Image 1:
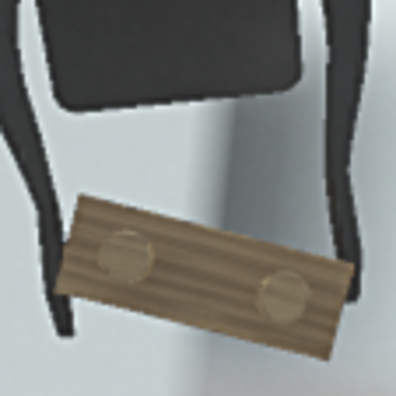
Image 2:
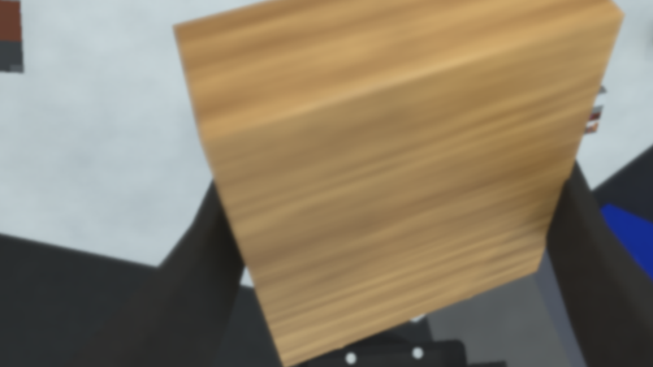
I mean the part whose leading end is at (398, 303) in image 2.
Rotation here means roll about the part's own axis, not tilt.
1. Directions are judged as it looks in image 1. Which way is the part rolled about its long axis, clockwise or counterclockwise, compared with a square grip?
Clockwise
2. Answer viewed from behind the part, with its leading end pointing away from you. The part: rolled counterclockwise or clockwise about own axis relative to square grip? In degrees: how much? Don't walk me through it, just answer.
Counterclockwise, 21.3°
